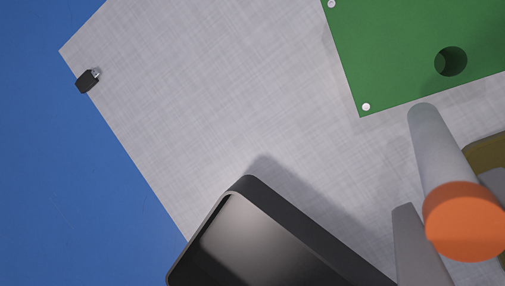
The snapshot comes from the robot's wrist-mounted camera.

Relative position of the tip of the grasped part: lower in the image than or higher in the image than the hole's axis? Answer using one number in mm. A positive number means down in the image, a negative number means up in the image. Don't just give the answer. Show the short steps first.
Tip at [422, 116], hole at [450, 61]
Gap along the axis ≈ 24.2 mm
Pushed straight in, it lands at [414, 111]
Its miss has a component of 50.4 px down in the image
Scale that way ≈ 1.76 px/mm
Offset = 50.4 / 1.76 = 28.6 mm
Final answer: 28.6
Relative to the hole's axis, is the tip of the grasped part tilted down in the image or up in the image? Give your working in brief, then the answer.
Tip at [422, 116]
50 mm back along its center line: [434, 147]
If it were straight, that would be at [446, 130]
The difference has a component of 18.3 px down in the image
At about 2.51 px/mm, that's 18.3 / 2.51 = 7.3 mm
Its rear end leans asin(7.3 / 50) = 8° that way, so its tip points up in the image
Final answer: up
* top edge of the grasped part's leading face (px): [423, 103]
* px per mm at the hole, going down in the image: 1.8
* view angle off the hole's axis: 13 degrees
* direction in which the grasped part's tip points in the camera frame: [0.34, -0.32, 0.88]
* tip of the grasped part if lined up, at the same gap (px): [463, 59]
